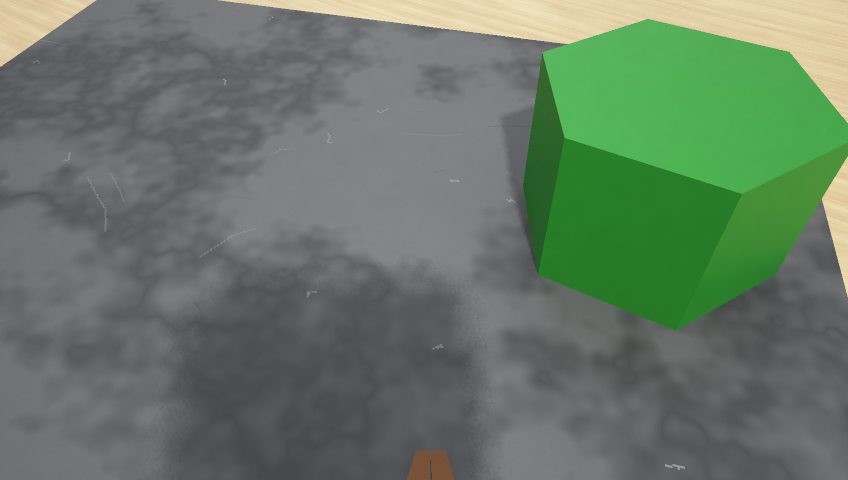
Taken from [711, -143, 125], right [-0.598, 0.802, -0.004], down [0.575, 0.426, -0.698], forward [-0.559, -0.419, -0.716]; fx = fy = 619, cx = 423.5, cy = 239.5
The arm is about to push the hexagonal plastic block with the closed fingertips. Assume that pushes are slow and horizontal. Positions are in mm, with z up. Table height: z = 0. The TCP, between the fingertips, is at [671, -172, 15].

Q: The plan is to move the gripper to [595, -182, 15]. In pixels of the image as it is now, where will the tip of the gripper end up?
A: [572, 215]

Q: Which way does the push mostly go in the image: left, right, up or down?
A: up

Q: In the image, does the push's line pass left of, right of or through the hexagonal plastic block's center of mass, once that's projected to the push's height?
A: Left of it

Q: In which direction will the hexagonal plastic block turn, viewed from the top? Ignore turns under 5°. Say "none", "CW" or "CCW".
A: CW
